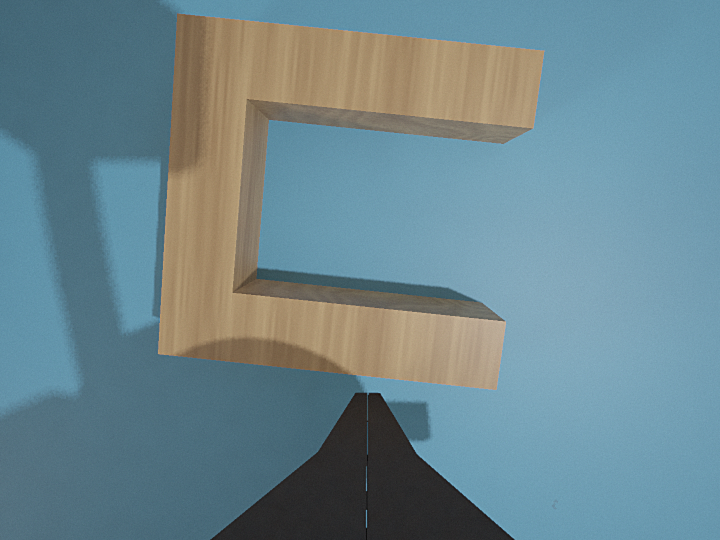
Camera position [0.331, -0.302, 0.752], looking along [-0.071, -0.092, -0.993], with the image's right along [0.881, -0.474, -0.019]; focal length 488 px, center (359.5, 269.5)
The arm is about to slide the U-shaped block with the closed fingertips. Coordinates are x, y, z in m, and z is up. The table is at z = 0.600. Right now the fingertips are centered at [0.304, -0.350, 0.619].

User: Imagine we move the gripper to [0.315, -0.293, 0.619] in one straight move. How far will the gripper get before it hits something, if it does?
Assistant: About 0.007 m

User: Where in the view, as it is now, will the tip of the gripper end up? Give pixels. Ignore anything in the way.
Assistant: [302, 211]
